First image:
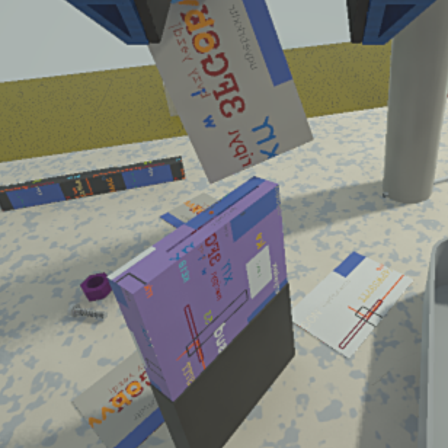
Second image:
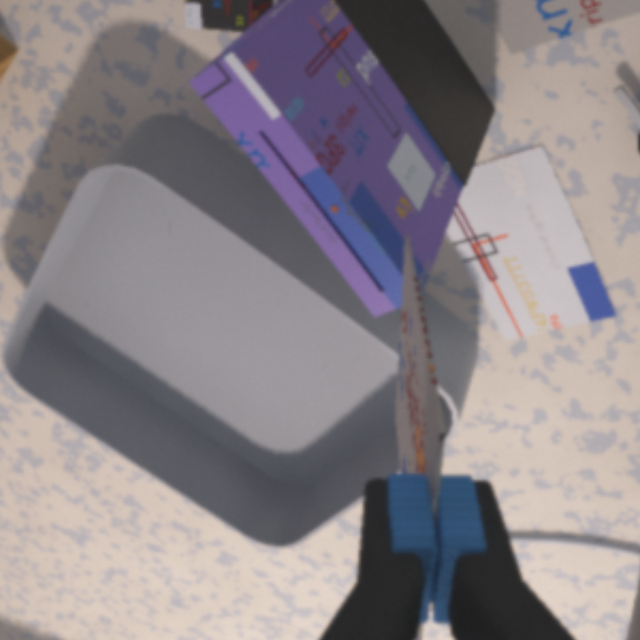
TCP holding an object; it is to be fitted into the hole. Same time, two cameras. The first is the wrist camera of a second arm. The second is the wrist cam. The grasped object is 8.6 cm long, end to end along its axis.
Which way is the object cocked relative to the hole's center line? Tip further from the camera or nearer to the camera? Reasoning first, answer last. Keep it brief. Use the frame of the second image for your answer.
Tip at [401, 330]
50 mm back along its center line: [416, 439]
If it were straight, that would be at [347, 466]
The difference has a component of 43.4 px nearer to the camera
At about 3.0 px/mm, that's 43.4 / 3.0 = 14.5 mm
Its rear end leans asin(14.5 / 50) = 17° that way, so its tip points further from the camera
=> further

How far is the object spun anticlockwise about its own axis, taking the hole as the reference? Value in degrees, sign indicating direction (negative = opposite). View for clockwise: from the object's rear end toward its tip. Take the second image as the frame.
-35

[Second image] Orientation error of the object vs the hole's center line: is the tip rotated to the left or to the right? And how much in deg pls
12 degrees left

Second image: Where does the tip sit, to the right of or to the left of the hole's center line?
right

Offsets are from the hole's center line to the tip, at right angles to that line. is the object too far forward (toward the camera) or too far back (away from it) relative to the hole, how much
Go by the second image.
too far back, 17.7 mm

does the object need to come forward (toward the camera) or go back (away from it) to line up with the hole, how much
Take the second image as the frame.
forward, 17.7 mm
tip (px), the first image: [263, 161]
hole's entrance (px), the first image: [217, 215]
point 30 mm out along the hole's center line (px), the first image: [204, 152]
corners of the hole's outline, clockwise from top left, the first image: [167, 249], [255, 186], [258, 187], [169, 250]
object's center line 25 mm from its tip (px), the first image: [243, 111]
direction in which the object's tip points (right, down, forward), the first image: [0.34, 0.89, 0.31]
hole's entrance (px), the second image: [324, 213]
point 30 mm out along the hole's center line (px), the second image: [285, 280]
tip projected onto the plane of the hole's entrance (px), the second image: [409, 311]
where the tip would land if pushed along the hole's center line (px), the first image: [264, 176]

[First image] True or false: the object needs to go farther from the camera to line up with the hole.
False

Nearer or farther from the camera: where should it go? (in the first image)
nearer
